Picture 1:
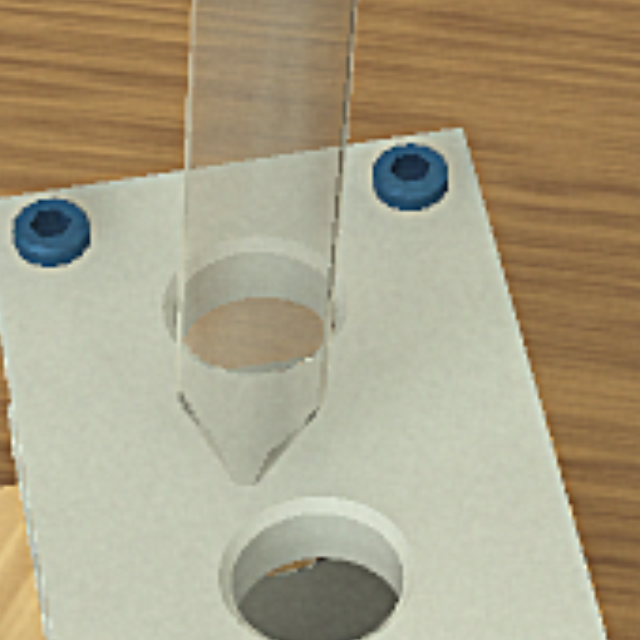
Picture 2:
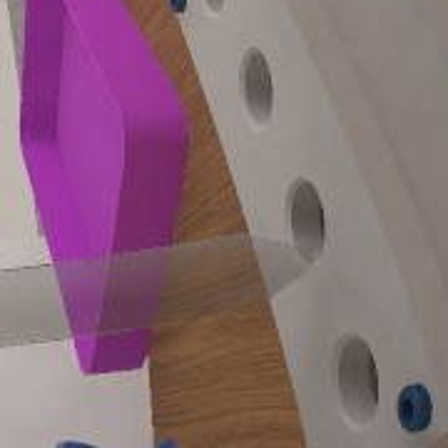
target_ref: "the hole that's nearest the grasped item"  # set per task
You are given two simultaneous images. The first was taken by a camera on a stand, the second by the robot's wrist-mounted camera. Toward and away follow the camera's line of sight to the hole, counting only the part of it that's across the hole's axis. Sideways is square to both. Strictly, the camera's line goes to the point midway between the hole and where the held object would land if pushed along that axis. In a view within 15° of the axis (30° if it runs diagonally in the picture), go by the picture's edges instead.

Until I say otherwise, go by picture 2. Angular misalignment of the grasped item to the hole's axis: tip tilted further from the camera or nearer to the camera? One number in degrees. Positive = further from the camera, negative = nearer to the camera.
-5

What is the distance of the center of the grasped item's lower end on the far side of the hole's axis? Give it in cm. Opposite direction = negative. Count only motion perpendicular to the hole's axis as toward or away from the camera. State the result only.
-0.8

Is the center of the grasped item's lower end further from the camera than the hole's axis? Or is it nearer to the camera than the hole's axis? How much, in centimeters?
Nearer, 0.8 cm

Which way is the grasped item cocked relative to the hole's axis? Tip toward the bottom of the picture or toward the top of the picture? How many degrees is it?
Up, 3°

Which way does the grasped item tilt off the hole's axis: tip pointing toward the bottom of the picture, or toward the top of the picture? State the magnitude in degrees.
Up, 3°

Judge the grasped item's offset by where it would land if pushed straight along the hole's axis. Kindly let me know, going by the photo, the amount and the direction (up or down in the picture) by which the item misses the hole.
Down, 6 mm

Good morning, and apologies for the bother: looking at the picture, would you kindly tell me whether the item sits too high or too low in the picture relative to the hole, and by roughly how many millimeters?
Too low, by 6 mm
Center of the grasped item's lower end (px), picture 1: (245, 472)
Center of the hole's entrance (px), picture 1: (316, 572)
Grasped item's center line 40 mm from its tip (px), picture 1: (268, 102)
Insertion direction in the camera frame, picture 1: [0.02, 0.67, 0.74]
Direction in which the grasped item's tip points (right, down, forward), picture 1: [-0.07, 0.68, 0.73]
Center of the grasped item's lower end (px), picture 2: (311, 258)
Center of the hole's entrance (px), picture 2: (303, 223)
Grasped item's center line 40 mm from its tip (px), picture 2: (56, 301)
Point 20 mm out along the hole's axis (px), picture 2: (190, 238)
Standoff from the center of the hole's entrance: 0.3 cm
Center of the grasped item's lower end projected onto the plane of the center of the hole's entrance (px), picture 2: (327, 255)
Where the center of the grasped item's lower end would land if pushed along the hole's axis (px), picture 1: (247, 496)
